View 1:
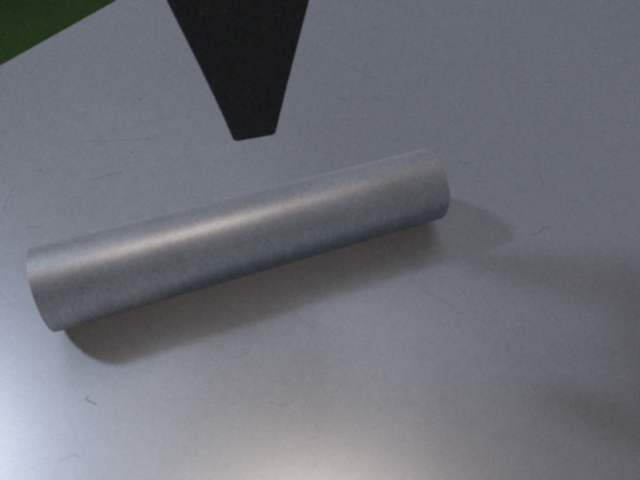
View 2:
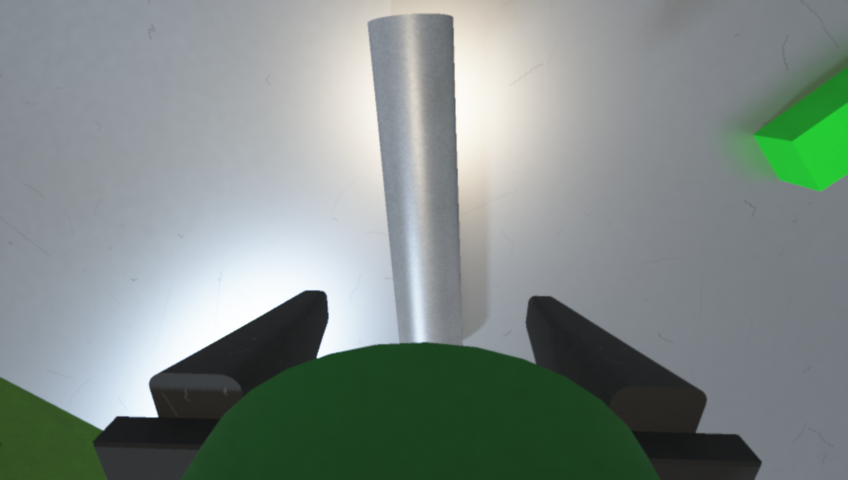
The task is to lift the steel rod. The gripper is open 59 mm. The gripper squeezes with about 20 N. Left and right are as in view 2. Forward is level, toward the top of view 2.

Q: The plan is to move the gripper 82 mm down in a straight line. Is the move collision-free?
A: Yes
